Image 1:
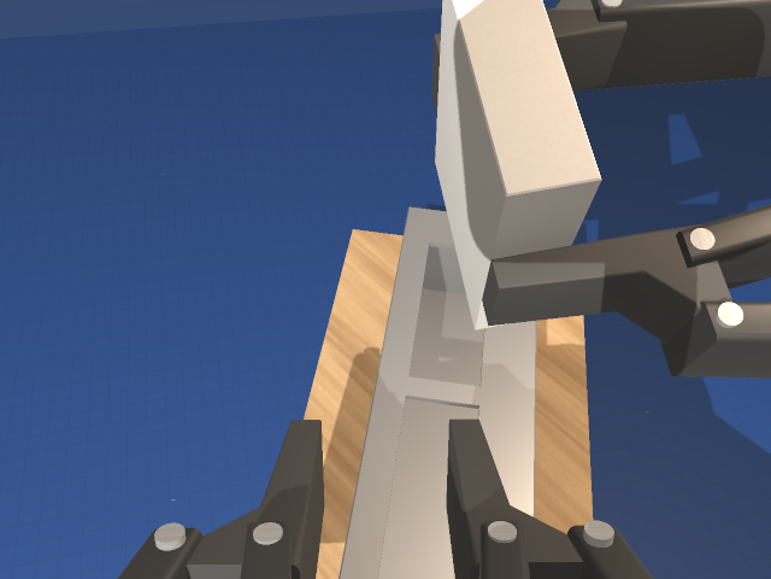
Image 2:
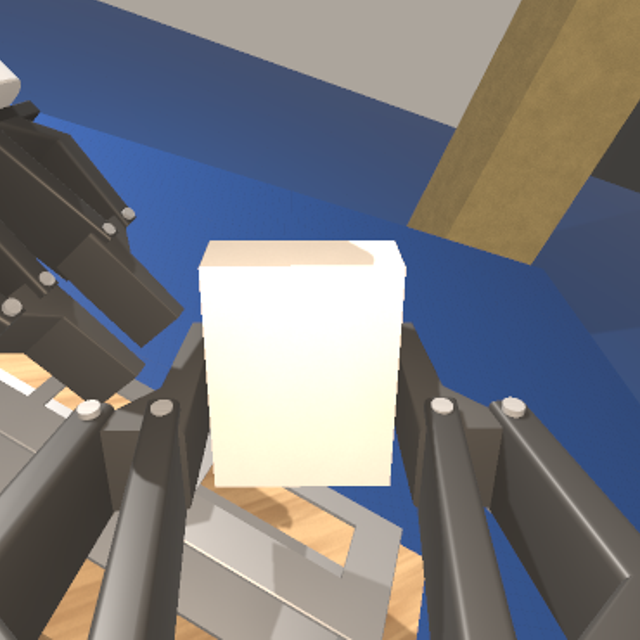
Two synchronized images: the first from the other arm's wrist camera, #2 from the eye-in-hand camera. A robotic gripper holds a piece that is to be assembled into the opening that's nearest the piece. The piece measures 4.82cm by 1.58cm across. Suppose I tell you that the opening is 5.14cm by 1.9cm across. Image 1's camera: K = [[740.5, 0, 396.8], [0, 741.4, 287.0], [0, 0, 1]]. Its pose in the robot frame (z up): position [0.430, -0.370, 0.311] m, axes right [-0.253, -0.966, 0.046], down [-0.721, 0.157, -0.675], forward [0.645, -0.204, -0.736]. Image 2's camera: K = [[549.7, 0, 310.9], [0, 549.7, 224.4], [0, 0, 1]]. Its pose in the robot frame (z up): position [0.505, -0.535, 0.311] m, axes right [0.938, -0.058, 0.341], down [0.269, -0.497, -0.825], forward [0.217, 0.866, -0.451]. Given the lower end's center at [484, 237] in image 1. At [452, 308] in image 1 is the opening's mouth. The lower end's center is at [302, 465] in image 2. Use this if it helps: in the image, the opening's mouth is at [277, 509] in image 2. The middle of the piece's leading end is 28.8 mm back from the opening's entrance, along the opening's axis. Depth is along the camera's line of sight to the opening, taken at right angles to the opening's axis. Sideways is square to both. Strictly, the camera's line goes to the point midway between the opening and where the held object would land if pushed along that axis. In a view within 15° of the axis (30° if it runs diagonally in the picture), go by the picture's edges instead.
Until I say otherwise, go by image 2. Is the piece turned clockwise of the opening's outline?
No.
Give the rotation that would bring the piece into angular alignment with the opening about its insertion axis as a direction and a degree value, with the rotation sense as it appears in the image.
clockwise 18 deg
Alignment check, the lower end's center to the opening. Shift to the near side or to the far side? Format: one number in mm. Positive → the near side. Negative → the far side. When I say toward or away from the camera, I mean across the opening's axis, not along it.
-5.1
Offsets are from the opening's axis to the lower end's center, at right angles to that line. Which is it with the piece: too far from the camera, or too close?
Too close to the camera, 5.1 mm.
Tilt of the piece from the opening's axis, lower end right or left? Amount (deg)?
21° right
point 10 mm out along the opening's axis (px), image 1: [456, 284]
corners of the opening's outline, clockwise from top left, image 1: [429, 242], [490, 250], [480, 386], [408, 376]
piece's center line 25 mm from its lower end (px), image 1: [493, 188]
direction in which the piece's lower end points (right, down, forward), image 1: [0.02, 0.37, 0.93]
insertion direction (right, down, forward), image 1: [-0.05, 0.67, 0.74]
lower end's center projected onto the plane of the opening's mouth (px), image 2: [271, 523]
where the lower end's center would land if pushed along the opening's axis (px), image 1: [470, 310]
